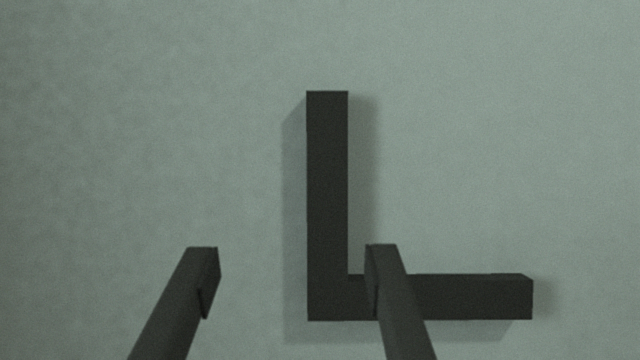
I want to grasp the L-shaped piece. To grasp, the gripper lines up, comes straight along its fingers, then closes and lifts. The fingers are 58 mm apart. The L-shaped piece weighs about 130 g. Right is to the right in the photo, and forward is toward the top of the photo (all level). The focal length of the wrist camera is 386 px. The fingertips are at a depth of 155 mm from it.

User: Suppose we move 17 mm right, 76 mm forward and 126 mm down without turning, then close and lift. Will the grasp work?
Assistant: Yes.

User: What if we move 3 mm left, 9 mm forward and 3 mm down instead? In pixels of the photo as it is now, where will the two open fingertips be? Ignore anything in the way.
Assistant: (215, 237) and (356, 234)

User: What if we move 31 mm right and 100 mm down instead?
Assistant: (304, 219) and (391, 218)
